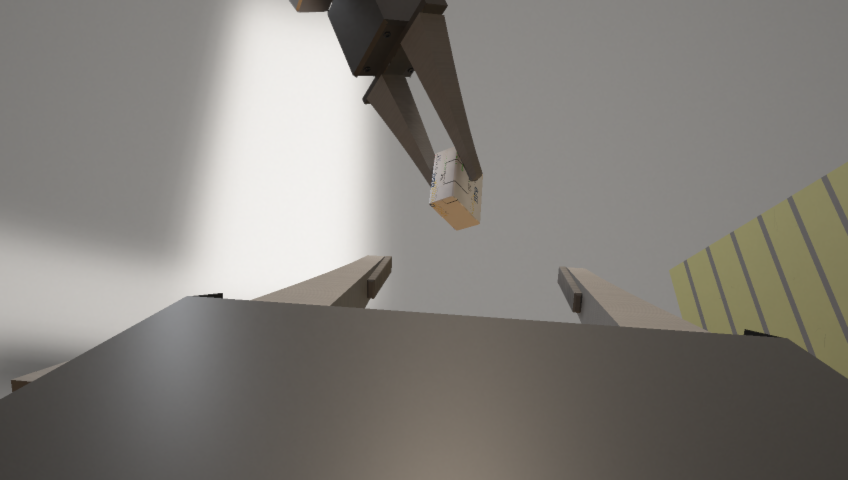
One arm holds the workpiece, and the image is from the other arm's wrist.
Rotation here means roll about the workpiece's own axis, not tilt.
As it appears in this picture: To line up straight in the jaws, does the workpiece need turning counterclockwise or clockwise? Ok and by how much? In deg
counterclockwise, 27°
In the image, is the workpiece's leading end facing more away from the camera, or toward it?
toward
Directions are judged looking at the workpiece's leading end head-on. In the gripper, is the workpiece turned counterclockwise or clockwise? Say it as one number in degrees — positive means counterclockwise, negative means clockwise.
-27
